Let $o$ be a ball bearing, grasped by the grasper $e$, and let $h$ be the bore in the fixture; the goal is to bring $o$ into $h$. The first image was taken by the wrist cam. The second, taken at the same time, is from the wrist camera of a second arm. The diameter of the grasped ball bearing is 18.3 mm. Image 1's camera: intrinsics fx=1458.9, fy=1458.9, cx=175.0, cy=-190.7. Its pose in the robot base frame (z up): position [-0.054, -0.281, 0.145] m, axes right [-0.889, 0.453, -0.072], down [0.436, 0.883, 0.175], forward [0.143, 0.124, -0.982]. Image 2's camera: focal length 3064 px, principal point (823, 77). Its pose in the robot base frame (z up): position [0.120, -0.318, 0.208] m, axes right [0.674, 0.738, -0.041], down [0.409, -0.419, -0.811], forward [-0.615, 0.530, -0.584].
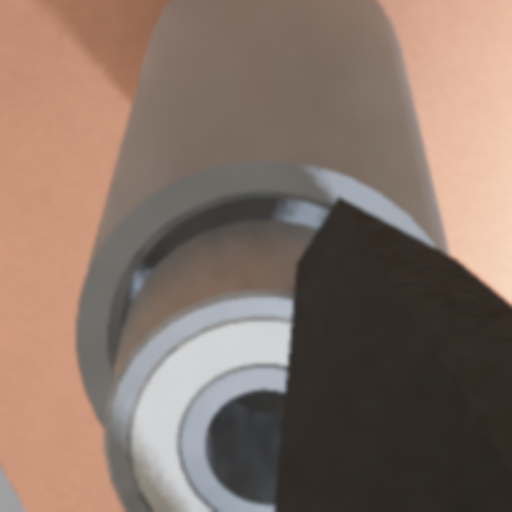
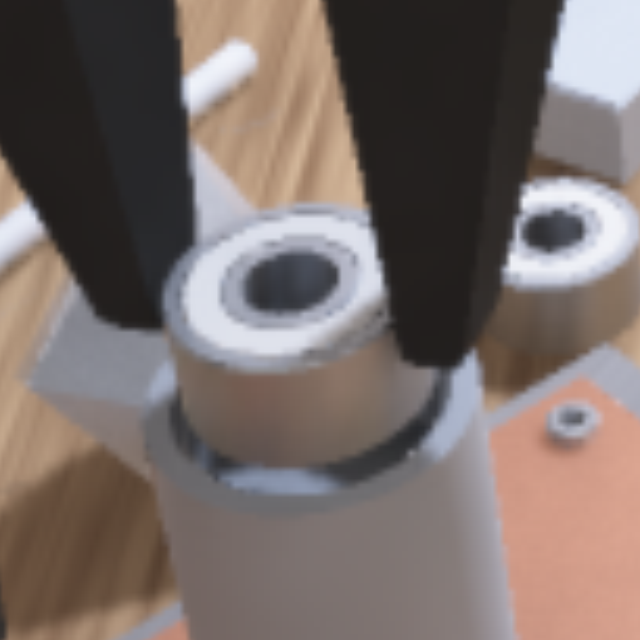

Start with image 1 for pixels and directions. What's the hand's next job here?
It's lined up and straight, so guide it straight in.

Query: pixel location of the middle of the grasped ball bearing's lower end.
(269, 361)

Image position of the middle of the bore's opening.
(269, 344)

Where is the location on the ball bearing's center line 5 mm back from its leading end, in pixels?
(268, 406)

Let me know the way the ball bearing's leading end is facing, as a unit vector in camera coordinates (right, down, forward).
[0.08, -0.16, 0.98]

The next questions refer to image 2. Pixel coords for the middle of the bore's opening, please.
(311, 397)

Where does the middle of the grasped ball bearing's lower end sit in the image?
(310, 379)

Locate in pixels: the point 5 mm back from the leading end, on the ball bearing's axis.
(299, 326)

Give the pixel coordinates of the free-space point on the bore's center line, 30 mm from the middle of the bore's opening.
(249, 55)

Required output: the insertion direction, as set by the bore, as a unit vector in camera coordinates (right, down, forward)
[0.04, 0.81, 0.58]

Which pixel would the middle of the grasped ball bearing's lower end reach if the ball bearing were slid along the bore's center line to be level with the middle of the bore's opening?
(313, 396)

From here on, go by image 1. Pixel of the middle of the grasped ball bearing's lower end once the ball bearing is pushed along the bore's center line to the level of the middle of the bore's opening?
(269, 347)
